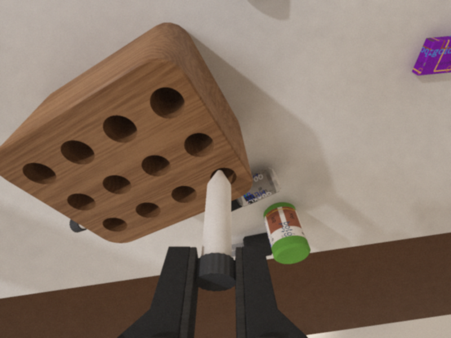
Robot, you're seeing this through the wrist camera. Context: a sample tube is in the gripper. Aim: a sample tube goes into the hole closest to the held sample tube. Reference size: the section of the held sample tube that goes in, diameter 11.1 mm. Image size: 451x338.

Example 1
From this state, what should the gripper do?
Tilt the sample tube's back end 5° right, pivoting on its leading end. Shift the sample tube 1.6 mm right and 4.3 mm away from the camera. Then push it straight in.
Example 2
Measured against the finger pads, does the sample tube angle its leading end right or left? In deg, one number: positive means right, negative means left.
0
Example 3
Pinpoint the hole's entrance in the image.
(223, 177)
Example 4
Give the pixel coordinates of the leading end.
(219, 172)
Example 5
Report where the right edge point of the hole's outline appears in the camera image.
(236, 176)
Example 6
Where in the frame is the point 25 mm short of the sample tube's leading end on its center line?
(218, 211)
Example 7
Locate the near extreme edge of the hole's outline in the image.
(222, 167)
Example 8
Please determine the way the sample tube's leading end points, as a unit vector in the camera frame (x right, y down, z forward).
[0.00, -0.67, 0.74]
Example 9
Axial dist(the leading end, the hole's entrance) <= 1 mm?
yes
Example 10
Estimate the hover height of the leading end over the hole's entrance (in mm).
0.3
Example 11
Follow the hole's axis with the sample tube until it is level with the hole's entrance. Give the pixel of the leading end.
(219, 171)
